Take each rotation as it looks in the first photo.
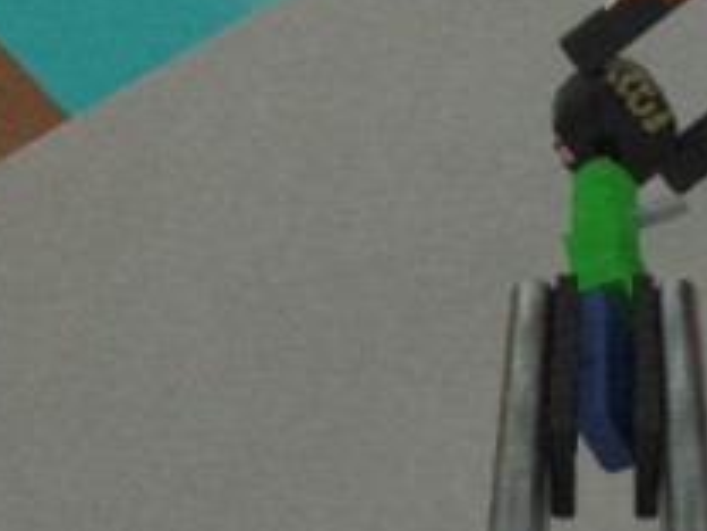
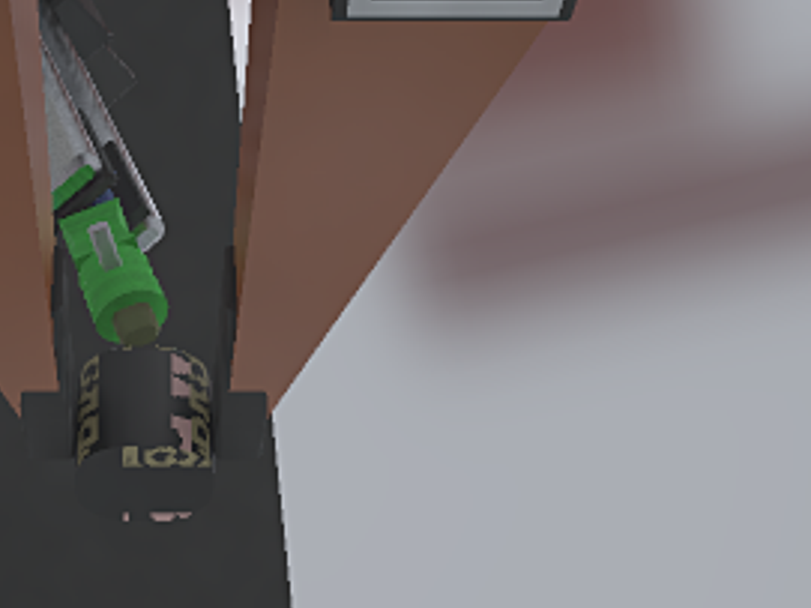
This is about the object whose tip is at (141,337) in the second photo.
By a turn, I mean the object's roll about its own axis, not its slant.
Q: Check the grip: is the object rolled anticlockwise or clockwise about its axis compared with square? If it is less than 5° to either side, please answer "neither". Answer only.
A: Anticlockwise
